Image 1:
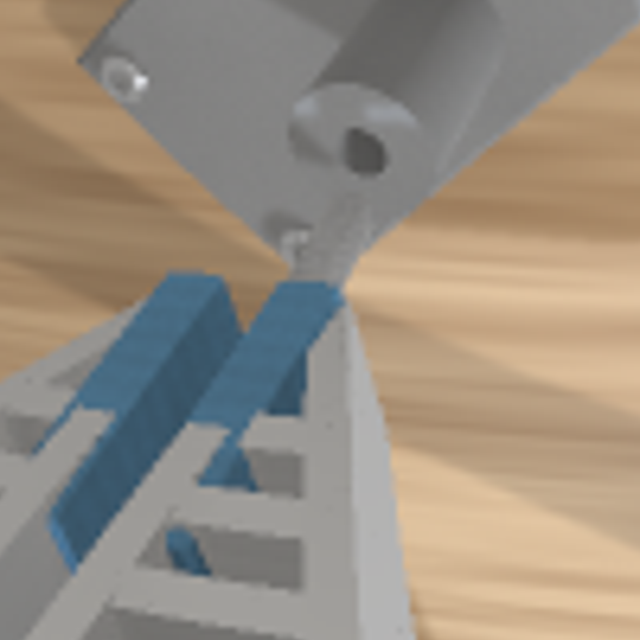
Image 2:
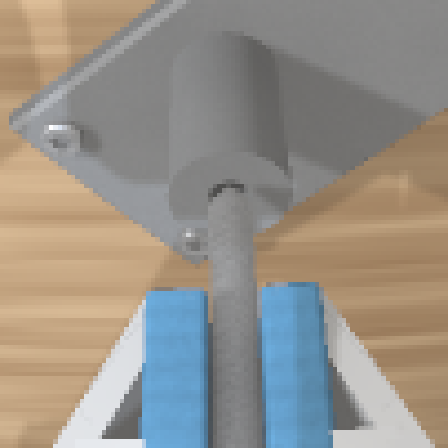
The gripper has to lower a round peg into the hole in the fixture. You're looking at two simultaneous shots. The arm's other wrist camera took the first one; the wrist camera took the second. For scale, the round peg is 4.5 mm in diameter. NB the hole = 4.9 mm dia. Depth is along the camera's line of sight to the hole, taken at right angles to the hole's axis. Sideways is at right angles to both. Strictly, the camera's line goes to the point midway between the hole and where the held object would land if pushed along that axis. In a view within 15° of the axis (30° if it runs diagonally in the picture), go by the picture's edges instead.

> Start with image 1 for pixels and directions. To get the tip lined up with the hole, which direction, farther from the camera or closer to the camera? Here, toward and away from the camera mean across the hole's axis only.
Closer
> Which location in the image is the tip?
(361, 196)
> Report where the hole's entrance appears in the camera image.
(361, 153)
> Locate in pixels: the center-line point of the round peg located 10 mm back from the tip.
(321, 271)
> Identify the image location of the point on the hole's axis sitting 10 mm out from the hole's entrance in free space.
(319, 220)
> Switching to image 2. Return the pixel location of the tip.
(229, 190)
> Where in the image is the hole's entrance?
(229, 197)
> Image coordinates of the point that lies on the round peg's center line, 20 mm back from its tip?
(234, 331)
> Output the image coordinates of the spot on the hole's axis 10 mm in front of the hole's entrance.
(232, 264)
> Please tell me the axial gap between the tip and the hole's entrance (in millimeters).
2
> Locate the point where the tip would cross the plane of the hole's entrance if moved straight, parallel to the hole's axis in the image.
(228, 177)
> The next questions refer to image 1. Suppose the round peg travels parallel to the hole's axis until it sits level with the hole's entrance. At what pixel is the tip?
(368, 182)
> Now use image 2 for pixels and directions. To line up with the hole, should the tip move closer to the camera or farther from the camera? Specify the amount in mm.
3 mm farther
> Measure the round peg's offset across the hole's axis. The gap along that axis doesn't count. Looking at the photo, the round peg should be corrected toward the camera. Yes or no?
No
